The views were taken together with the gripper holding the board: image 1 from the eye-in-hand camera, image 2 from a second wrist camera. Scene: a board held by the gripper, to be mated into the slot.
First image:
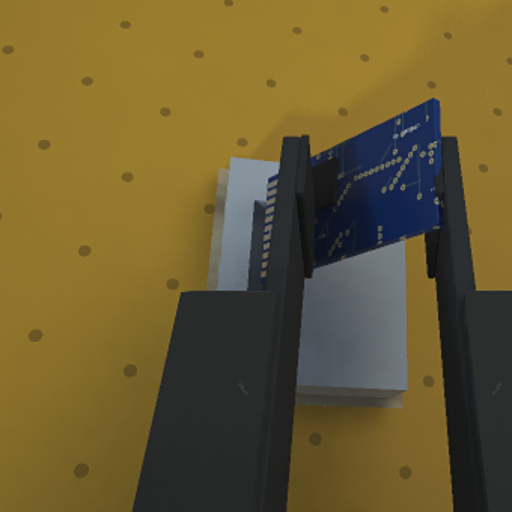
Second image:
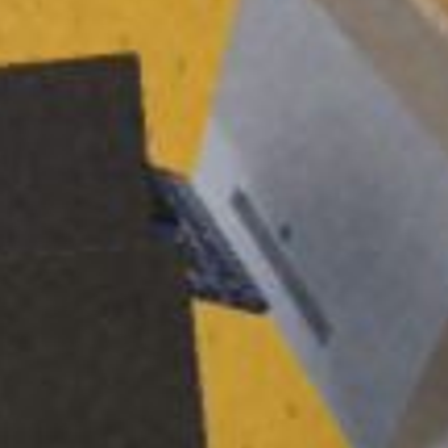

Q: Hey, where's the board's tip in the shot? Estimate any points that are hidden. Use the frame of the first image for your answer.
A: (266, 230)

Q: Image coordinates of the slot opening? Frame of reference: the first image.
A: (258, 255)

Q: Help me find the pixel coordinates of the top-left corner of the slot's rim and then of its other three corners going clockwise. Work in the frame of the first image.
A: (254, 200), (271, 201), (263, 314), (245, 312)

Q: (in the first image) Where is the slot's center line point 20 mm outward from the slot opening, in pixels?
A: (269, 221)

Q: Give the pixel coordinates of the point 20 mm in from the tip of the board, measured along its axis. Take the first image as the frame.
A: (328, 205)

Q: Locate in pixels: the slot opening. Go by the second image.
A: (277, 260)

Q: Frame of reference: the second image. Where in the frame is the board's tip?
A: (223, 243)

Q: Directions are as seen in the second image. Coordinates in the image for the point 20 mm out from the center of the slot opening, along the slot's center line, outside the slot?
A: (130, 288)

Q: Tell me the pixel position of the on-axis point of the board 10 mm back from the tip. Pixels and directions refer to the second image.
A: (168, 226)

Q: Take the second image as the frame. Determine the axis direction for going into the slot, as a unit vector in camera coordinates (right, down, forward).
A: [0.94, -0.15, 0.31]

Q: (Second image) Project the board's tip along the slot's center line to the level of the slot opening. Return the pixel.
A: (265, 235)

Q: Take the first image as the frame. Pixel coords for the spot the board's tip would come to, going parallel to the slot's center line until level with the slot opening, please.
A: (263, 239)

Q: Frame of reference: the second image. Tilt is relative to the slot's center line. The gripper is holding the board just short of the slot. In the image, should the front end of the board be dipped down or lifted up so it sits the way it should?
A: up

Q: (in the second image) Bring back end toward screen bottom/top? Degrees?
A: Toward screen bottom, 18.0°

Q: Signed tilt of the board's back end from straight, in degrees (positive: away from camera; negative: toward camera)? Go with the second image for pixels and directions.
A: -24.5°

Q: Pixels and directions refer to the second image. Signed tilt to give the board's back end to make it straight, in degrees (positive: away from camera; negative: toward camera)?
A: +24.5°

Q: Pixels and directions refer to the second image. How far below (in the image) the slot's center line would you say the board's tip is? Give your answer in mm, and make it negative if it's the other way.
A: -3.4

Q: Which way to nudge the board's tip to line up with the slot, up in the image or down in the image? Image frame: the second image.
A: Down

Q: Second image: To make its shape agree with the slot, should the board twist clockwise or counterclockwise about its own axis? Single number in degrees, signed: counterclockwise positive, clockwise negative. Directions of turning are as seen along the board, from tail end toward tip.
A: -0.3

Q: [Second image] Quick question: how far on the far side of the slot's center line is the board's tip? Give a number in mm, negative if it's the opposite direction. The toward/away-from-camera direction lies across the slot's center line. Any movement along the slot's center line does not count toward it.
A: 1.8

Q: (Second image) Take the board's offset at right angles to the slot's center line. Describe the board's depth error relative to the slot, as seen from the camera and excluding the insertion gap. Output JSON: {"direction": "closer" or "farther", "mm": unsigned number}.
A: {"direction": "farther", "mm": 1.8}
